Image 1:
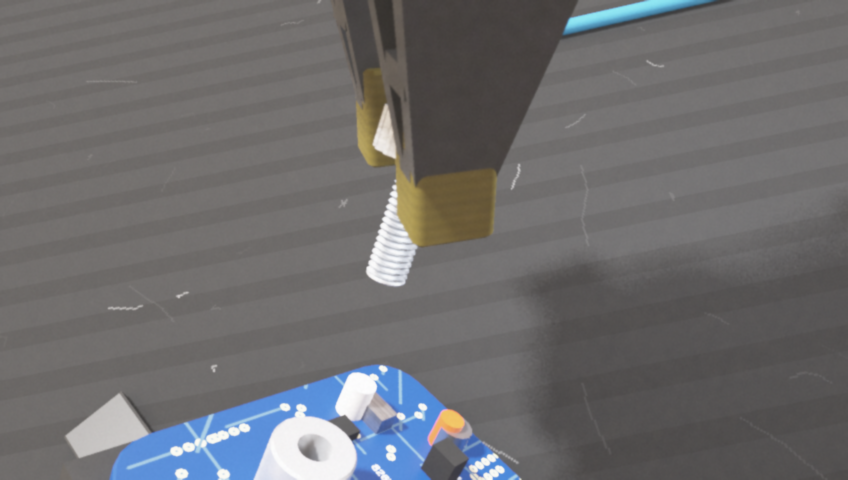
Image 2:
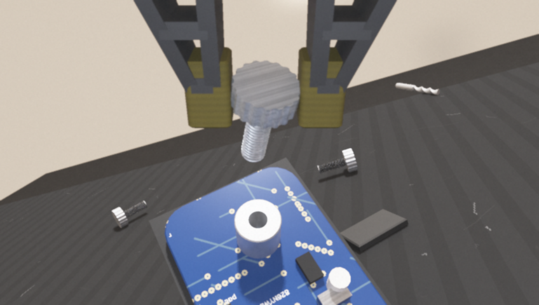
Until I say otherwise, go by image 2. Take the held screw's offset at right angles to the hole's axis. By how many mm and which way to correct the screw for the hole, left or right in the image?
0.7 mm right
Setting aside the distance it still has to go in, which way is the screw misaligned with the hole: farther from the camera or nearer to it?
Farther
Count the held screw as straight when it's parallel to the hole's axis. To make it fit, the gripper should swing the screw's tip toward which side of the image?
Right
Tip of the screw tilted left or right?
Left
